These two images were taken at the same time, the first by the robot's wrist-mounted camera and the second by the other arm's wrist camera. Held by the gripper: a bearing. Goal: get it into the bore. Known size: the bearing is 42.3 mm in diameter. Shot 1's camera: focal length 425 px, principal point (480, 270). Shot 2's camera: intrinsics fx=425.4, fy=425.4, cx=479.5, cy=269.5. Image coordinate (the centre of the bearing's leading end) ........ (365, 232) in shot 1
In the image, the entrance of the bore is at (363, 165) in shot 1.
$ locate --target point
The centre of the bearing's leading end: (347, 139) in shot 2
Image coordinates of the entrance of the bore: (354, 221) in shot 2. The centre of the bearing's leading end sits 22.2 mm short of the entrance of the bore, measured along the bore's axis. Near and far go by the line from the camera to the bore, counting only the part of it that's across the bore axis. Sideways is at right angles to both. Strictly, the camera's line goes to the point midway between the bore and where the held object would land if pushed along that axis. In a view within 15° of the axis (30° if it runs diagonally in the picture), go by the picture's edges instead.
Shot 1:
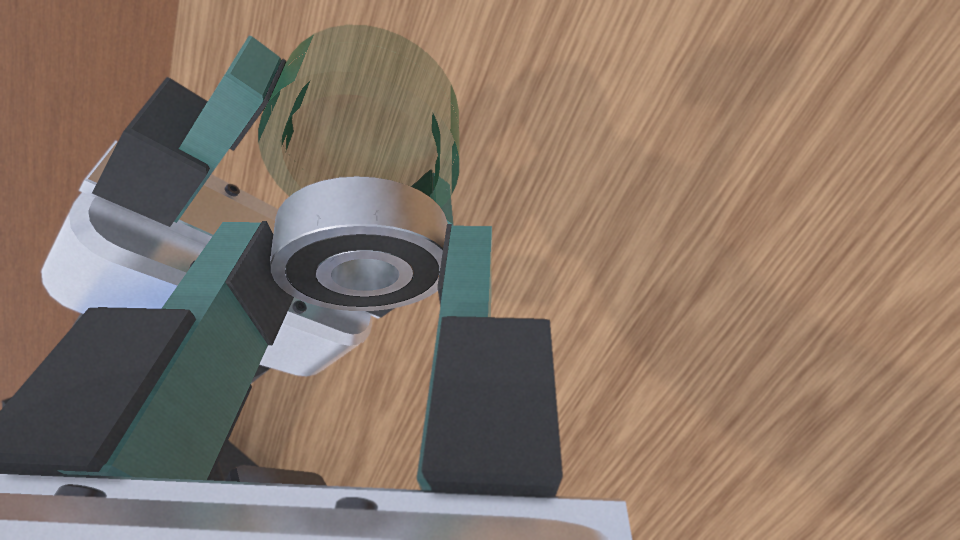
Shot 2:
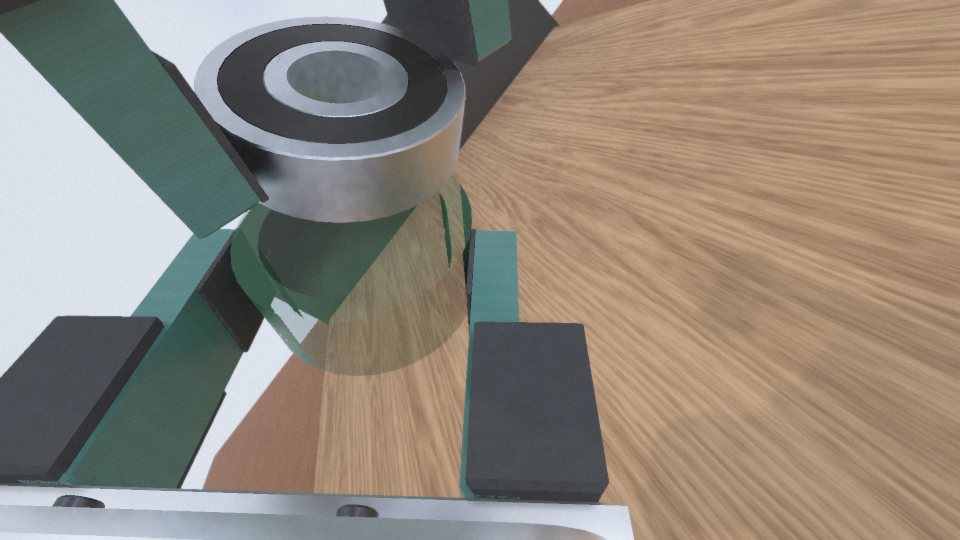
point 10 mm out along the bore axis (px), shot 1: (358, 189)
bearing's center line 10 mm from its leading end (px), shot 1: (365, 266)
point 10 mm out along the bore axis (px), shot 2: (342, 188)
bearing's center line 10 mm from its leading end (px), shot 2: (340, 90)
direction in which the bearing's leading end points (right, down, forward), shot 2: [-0.14, 0.60, 0.79]
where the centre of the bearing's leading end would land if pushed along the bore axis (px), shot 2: (373, 223)
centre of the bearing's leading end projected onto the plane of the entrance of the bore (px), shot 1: (375, 175)
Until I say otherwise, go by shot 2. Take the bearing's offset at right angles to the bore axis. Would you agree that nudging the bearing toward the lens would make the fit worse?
Yes
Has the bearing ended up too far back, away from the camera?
No
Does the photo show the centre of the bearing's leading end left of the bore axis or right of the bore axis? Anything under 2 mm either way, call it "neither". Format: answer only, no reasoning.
right
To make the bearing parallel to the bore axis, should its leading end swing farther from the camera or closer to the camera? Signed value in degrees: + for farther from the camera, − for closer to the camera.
-5
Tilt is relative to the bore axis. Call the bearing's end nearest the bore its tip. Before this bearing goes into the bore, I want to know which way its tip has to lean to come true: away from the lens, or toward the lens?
Toward the lens
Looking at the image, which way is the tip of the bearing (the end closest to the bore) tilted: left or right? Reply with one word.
left
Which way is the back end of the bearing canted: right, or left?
It's canted right.
